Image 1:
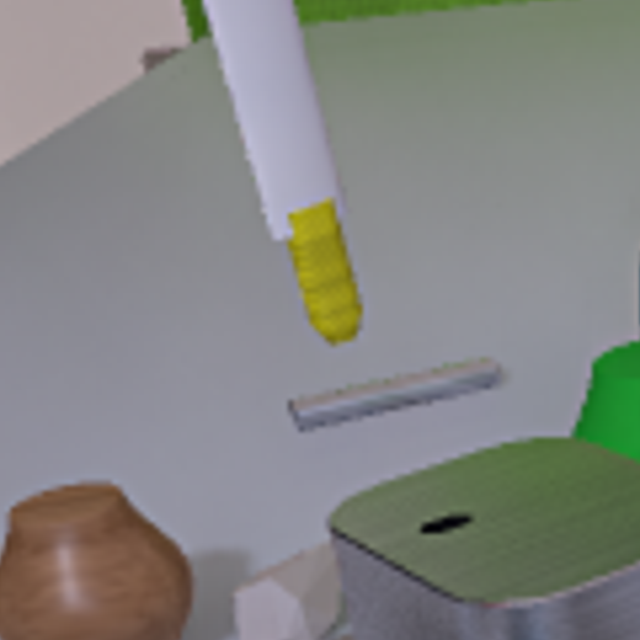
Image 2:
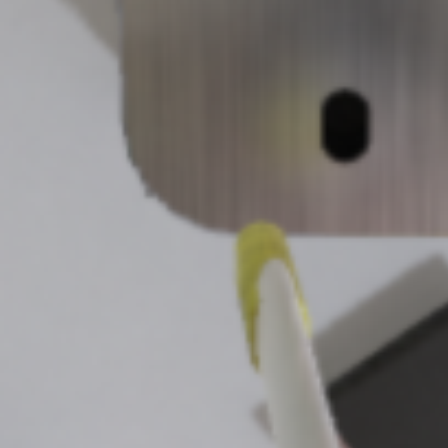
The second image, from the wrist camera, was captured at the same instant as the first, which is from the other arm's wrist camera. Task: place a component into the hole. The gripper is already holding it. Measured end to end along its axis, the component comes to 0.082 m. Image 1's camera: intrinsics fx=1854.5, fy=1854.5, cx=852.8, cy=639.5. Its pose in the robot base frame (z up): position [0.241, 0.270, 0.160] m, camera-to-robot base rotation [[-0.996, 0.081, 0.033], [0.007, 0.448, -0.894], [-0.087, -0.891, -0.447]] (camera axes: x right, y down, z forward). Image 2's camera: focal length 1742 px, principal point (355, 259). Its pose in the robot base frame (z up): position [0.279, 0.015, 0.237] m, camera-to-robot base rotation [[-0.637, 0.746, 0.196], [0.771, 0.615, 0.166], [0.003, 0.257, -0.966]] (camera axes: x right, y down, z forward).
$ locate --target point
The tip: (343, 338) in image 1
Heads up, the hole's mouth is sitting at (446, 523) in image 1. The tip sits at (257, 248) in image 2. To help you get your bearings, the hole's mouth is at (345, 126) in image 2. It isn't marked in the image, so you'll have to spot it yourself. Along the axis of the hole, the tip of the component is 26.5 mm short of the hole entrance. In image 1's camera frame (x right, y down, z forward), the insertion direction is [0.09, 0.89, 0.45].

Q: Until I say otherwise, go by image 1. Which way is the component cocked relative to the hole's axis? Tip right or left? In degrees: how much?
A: right, 3°

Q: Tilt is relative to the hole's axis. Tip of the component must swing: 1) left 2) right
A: 1

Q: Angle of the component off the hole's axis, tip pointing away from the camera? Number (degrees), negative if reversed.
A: 10

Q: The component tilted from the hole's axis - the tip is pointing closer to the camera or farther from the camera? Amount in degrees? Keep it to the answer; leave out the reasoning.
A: farther, 10°

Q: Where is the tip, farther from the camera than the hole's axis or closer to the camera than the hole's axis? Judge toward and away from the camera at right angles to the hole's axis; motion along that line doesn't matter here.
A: farther

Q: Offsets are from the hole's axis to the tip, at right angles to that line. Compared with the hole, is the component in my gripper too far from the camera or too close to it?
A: It's too far from the camera.
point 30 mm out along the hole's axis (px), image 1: (403, 311)
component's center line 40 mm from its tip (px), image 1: (259, 37)
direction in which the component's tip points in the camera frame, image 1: [0.09, 0.80, 0.60]
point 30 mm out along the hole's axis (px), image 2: (344, 192)
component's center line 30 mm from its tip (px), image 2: (294, 400)
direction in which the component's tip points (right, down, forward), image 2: [-0.14, -0.36, 0.92]
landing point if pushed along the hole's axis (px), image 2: (271, 182)
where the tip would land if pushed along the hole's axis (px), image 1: (383, 523)

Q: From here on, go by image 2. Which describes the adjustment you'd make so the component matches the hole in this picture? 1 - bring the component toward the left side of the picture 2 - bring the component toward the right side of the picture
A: 2

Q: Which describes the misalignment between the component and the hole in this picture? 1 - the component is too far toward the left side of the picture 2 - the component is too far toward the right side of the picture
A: 1
